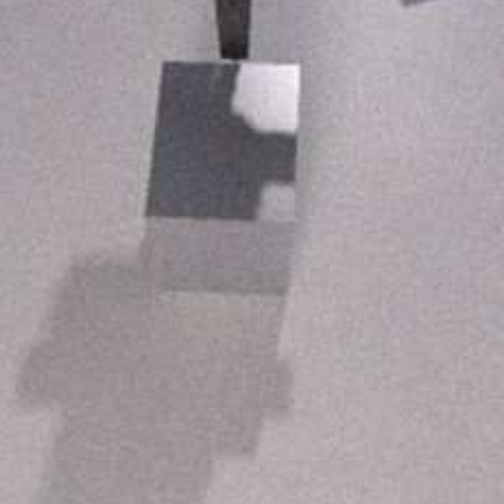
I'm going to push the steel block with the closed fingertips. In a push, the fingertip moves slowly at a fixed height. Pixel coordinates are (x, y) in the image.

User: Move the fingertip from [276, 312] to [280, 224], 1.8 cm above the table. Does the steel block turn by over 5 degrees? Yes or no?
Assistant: Yes
